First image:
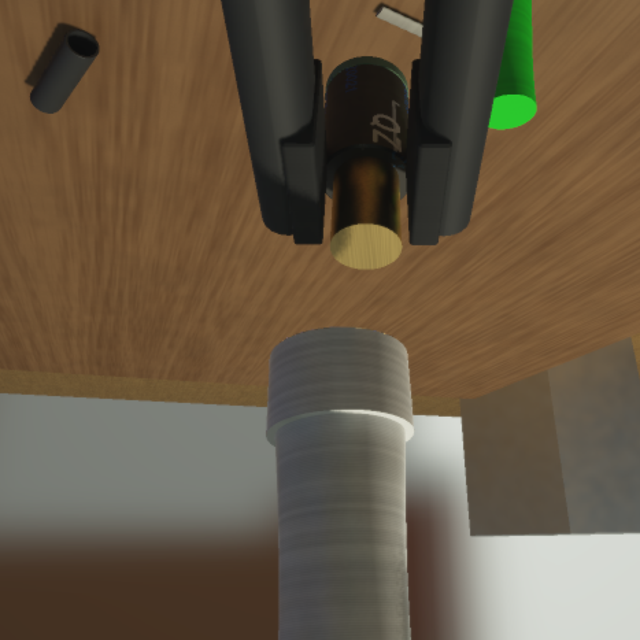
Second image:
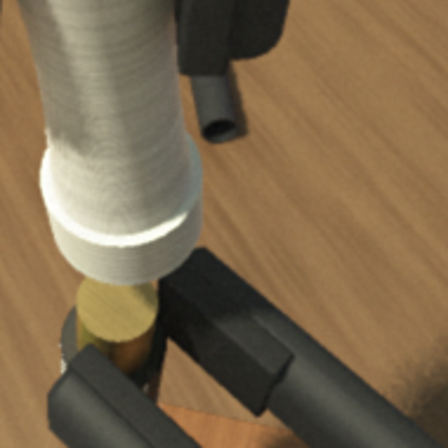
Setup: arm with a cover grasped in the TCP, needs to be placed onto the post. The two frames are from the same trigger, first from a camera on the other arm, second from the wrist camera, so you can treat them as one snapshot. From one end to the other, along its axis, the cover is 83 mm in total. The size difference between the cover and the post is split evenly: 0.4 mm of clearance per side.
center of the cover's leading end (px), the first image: [338, 357]
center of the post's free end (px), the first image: [365, 247]
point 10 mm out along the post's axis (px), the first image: [365, 284]
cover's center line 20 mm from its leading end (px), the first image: [341, 460]
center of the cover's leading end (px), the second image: [126, 215]
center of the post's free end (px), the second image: [117, 301]
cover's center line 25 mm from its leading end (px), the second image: [117, 142]
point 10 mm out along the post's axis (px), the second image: [118, 281]
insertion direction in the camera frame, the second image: [0.00, 0.57, 0.82]
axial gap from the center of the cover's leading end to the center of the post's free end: 2.53 cm
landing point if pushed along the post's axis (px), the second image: [122, 271]
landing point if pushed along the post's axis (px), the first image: [342, 257]

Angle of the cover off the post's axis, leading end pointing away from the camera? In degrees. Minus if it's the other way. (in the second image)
-1.1

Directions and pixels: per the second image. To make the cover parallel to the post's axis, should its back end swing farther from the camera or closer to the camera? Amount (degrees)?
1.1° closer

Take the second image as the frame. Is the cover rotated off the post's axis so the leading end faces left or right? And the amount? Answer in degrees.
5.8° right

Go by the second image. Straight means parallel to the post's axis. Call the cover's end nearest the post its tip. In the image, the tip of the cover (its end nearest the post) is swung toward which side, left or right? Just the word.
right

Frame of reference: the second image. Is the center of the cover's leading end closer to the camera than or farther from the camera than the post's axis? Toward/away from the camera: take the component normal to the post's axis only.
farther

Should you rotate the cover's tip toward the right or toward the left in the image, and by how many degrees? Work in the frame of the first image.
Toward the right, 2.9°

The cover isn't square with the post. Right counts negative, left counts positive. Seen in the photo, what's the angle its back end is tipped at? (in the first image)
-2.9°
